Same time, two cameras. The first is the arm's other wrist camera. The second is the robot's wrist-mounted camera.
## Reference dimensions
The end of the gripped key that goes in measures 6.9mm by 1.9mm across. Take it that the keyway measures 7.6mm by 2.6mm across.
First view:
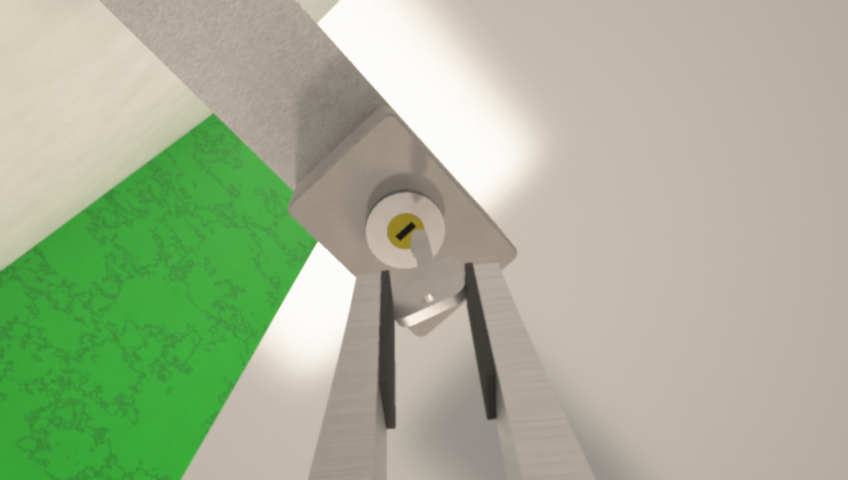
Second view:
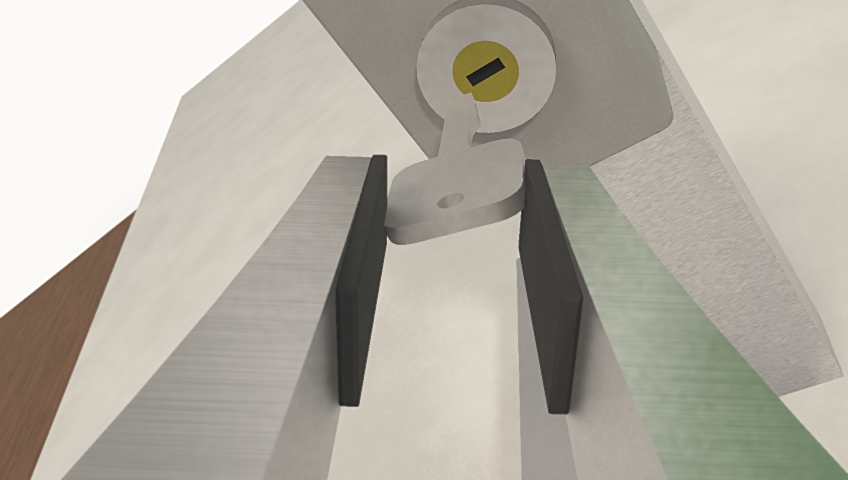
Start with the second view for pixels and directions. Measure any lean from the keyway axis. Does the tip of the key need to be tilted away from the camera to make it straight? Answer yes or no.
no
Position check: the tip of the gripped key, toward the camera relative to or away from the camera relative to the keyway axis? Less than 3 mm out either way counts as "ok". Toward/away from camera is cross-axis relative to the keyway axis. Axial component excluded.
ok
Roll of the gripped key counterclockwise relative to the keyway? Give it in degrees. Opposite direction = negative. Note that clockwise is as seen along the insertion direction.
-16
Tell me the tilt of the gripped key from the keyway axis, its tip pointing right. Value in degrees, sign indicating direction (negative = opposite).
-1
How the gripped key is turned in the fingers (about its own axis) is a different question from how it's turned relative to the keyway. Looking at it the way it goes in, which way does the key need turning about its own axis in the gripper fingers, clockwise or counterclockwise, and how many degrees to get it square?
20° clockwise
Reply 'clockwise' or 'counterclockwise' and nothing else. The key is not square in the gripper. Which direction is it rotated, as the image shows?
counterclockwise
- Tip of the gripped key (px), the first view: [416, 233]
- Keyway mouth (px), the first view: [405, 231]
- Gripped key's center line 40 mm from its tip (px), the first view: [429, 295]
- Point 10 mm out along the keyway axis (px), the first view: [408, 240]
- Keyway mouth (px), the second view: [485, 72]
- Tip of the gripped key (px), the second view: [467, 98]
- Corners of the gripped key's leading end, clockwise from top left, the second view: [460, 95], [471, 92], [474, 101], [463, 104]
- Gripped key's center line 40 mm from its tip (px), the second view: [455, 198]
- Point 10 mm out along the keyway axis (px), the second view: [482, 96]
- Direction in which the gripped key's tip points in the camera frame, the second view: [0.09, -0.51, 0.86]
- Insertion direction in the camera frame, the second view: [0.12, -0.61, 0.78]
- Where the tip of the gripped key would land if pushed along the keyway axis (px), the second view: [470, 78]
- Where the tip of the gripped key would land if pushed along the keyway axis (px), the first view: [413, 226]
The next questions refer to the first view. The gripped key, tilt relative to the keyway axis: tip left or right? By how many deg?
Right, 3°
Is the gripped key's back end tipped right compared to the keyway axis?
No
